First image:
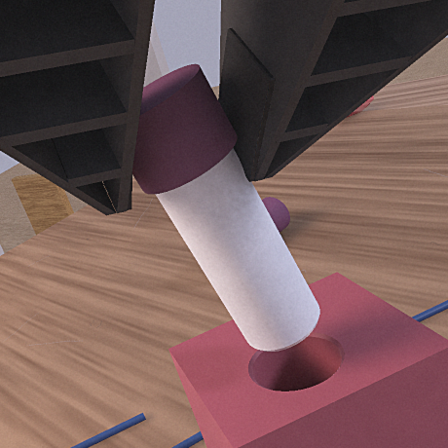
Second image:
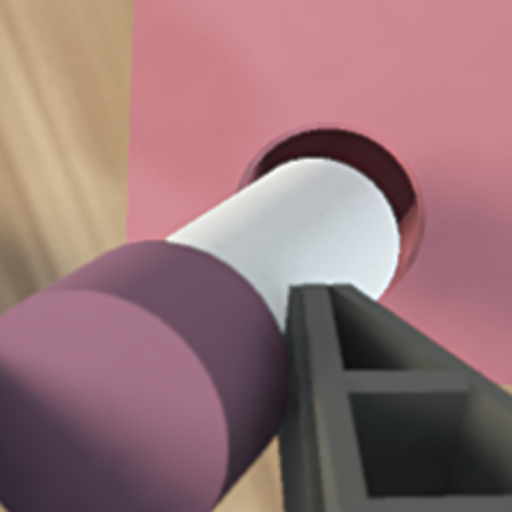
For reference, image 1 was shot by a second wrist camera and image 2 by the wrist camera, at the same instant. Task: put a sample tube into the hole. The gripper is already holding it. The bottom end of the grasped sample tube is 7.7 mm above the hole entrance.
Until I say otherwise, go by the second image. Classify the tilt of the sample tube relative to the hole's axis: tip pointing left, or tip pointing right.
Right
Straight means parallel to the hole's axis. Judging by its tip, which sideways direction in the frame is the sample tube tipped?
Right
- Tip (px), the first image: (284, 326)
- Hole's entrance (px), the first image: (295, 360)
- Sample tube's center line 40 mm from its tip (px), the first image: (178, 144)
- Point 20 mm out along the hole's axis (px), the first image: (268, 269)
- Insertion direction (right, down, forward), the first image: [0.34, 0.86, 0.38]
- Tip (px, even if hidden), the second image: (321, 238)
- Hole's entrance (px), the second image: (328, 218)
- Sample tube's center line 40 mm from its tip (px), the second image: (149, 382)
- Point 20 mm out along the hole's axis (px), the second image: (309, 280)
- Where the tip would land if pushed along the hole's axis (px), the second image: (328, 216)
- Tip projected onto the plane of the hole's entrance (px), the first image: (294, 359)
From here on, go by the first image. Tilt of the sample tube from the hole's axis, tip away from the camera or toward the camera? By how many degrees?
Away, 4°
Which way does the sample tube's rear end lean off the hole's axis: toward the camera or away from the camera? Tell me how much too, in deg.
Toward, 4°
